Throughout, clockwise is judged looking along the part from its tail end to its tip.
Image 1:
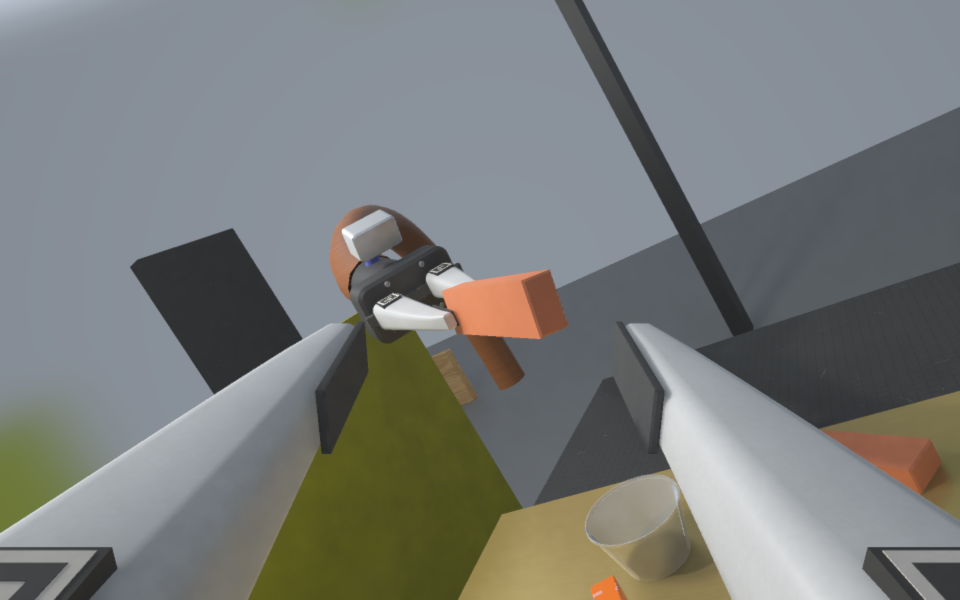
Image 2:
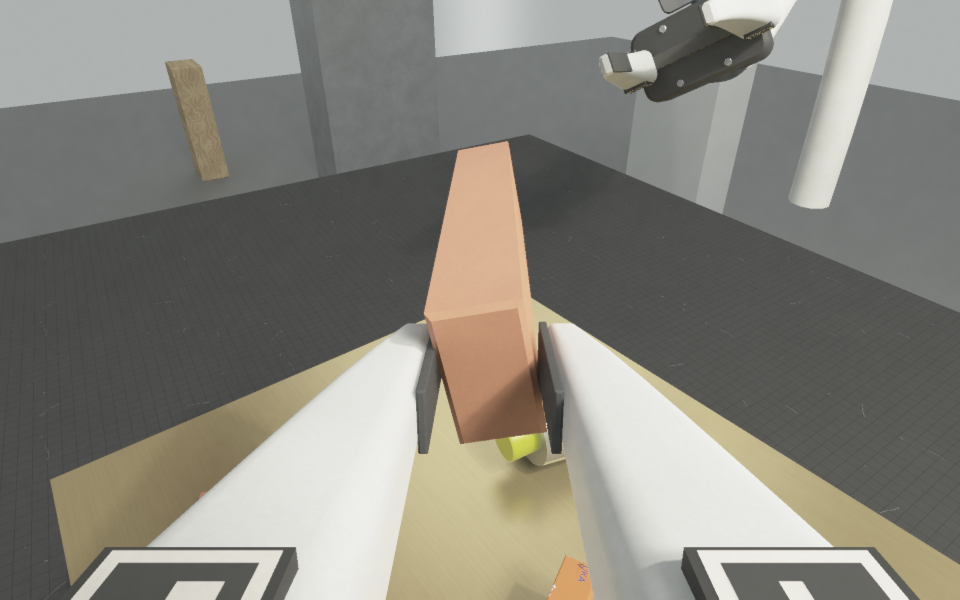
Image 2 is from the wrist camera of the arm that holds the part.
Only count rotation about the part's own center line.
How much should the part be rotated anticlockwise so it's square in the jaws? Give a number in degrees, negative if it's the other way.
-11
